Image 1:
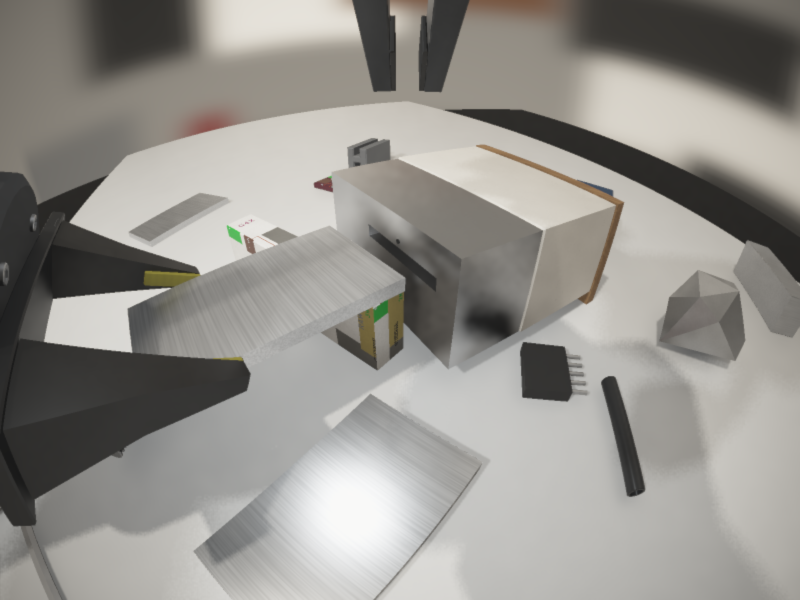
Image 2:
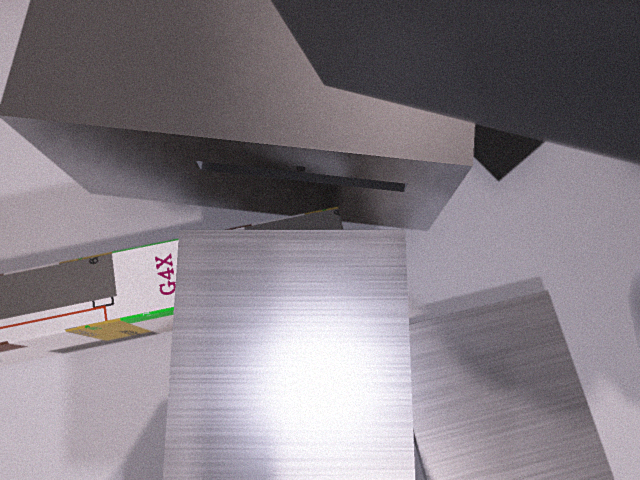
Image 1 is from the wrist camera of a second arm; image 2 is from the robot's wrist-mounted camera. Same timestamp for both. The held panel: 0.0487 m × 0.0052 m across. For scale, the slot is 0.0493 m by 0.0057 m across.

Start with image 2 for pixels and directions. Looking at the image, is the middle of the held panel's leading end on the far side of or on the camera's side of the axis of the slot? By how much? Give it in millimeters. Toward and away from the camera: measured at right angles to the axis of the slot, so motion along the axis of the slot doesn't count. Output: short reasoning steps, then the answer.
Image 2: tip at [292, 232], slot at [301, 176]
Image 1: tip at [363, 254], slot at [398, 254]
Let g be the gap along the axis, d the offset away from image 2's camera, and s the offset to the right in image 2
s ≈ -0.4 mm
In image 2 it looks 12.3 mm out along the axis: 0.93 g + 0.36 d = 12.3
In image 1 it looks -4.0 mm across the axis (down is positive): 0.77 d + 0.64 s = -4.0
Solving: g = 15.1 mm, d = -4.9 mm
So: Camera's side, 4.9 mm
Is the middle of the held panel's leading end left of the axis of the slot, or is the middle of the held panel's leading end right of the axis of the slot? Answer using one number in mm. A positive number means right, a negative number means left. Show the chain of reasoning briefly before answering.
Tip at [292, 232], slot at [301, 176]
Gap along the axis ≈ 15.1 mm
Pushed straight in, it lands at [301, 168]
Its miss has a component of 1.6 px left
Scale that way ≈ 4.33 px/mm
Offset = 1.6 / 4.33 = 0.4 mm
So: -0.4
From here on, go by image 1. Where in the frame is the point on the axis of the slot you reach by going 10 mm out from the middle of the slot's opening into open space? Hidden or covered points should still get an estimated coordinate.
[375, 261]
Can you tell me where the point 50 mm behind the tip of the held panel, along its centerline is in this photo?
[234, 308]
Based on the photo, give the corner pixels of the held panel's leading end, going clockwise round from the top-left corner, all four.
[330, 225], [405, 277], [405, 290], [331, 236]
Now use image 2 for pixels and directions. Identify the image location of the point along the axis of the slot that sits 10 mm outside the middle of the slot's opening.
[296, 217]
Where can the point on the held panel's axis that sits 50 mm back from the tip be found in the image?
[289, 476]
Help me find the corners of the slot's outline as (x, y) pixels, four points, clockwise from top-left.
[195, 160], [408, 183], [404, 192], [201, 170]
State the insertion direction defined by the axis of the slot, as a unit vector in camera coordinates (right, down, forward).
[0.11, -0.96, 0.25]
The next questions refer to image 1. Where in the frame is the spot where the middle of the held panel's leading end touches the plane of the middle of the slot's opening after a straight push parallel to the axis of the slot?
[398, 243]
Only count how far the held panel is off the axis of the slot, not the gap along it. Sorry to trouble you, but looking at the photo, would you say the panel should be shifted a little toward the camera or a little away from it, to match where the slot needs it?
away
